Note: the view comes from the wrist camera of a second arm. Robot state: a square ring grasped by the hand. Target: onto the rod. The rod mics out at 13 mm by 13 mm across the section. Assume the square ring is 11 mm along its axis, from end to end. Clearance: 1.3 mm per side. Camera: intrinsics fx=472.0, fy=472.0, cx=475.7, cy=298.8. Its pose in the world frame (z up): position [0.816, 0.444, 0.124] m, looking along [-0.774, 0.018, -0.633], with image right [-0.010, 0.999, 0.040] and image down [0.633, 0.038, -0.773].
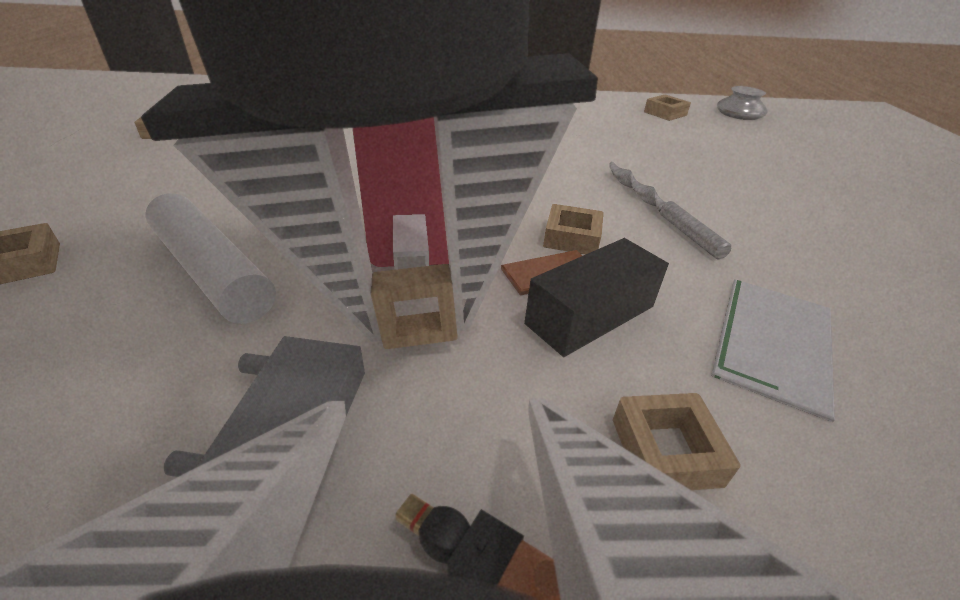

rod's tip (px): (411, 267)
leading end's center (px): (415, 297)
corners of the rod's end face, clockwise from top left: (397, 257), (425, 255), (426, 278), (398, 279)
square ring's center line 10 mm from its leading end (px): (416, 316)
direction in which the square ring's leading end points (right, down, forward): [-0.13, -0.63, 0.76]
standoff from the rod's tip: 16 mm
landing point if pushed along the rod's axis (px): (413, 271)

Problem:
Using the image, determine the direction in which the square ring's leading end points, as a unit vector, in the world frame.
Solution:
[-0.99, -0.14, 0.00]

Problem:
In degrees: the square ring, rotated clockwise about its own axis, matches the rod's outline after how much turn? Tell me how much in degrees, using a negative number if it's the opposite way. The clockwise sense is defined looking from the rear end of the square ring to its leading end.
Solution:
5

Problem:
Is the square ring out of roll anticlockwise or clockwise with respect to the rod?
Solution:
anticlockwise

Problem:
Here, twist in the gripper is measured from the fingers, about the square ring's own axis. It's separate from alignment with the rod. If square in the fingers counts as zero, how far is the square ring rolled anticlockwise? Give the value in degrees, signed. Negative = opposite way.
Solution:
0

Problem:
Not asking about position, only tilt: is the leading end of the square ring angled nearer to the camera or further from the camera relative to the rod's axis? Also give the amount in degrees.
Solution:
0 degrees

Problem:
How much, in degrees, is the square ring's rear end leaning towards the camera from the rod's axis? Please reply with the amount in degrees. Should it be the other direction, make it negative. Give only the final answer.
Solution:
0

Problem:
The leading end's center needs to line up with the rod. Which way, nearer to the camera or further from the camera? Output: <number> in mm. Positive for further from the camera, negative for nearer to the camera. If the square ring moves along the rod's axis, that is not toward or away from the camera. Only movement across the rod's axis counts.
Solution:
-1

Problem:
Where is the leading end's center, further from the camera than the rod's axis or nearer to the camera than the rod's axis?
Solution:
further

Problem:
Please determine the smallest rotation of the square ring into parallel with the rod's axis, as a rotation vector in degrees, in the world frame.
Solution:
[0, 0, 0]

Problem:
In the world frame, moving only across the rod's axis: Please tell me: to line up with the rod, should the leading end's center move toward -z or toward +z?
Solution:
+z

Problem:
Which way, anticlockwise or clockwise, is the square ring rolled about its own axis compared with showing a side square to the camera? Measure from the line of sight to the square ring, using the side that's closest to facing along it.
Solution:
anticlockwise
